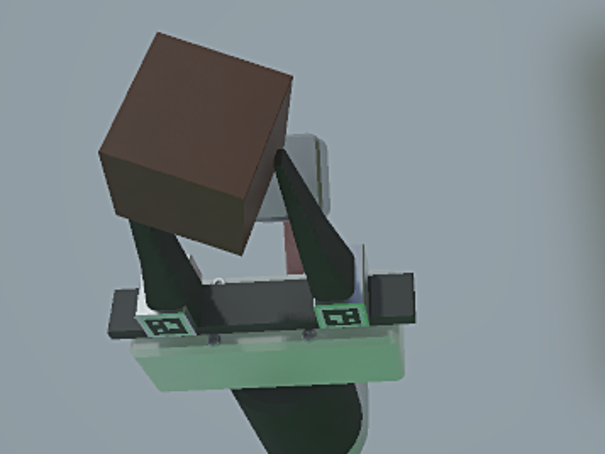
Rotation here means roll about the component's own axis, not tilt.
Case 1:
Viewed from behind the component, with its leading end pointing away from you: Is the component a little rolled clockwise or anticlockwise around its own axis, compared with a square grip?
Anticlockwise
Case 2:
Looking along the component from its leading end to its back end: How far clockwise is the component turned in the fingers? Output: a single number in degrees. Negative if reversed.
18
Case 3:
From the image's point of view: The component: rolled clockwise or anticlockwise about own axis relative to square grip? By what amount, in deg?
18° clockwise
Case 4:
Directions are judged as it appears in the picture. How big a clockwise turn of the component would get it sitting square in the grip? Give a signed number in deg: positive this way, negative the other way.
-18
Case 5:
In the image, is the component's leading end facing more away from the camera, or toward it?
Toward
